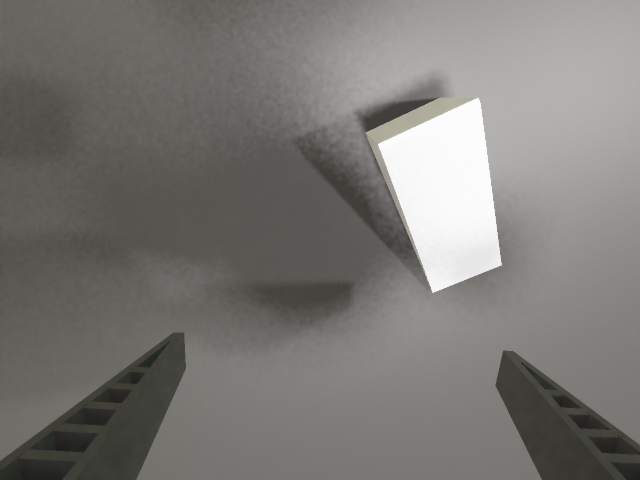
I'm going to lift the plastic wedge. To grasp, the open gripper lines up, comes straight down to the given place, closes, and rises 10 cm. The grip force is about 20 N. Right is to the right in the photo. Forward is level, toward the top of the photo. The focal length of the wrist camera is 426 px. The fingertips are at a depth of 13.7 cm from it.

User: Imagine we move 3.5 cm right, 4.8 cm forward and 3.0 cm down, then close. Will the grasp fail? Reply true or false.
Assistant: true

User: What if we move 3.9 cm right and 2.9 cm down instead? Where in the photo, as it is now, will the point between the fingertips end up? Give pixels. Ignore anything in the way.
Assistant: (442, 316)

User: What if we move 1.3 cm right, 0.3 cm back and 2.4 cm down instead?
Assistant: (374, 329)
